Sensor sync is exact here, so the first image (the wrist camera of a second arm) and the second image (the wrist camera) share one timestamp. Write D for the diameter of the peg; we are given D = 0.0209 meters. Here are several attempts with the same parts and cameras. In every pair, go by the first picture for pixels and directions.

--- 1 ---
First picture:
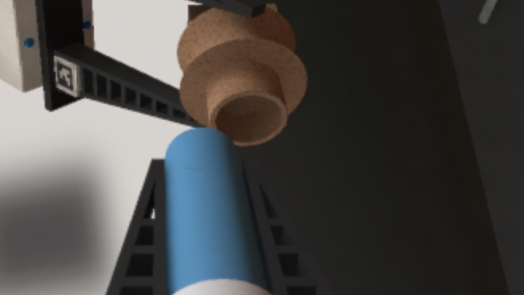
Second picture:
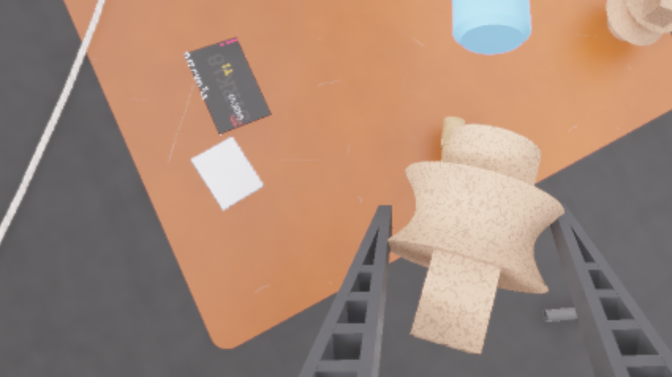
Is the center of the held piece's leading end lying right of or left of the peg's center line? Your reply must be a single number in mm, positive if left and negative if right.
-16.2
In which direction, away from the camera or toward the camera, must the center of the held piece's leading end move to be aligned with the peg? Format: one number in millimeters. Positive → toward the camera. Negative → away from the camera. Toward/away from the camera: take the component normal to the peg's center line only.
5.3

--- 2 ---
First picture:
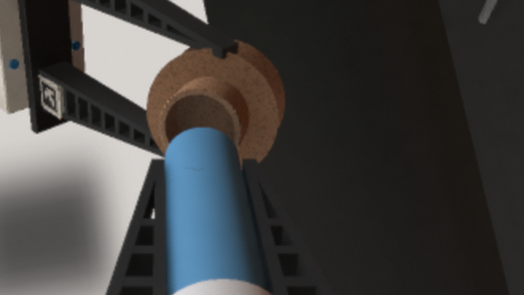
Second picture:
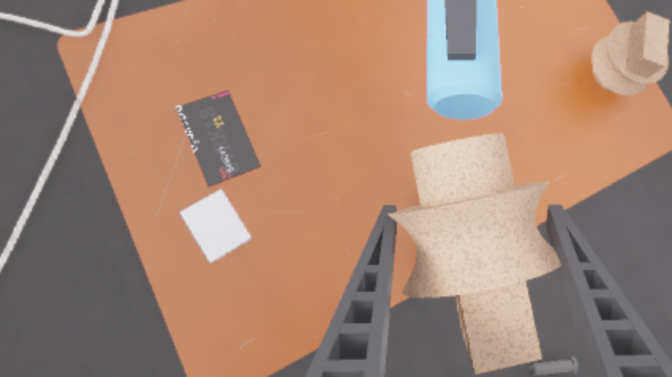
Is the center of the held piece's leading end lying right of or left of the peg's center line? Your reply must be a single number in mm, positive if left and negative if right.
-0.3
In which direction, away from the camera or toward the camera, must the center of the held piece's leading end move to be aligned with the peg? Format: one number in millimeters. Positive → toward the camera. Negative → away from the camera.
-2.3

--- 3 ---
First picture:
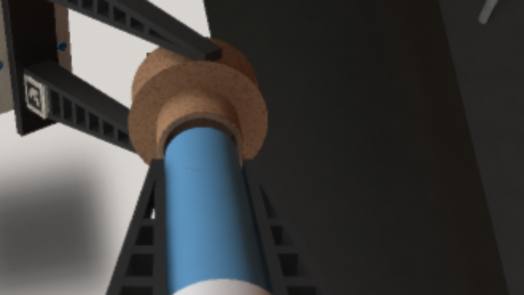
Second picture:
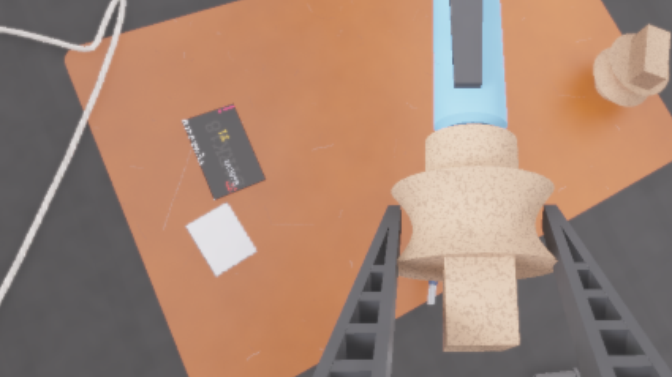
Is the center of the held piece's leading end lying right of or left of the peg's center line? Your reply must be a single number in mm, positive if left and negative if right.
0.0
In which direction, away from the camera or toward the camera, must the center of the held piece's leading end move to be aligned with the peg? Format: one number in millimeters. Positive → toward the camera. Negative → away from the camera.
0.0
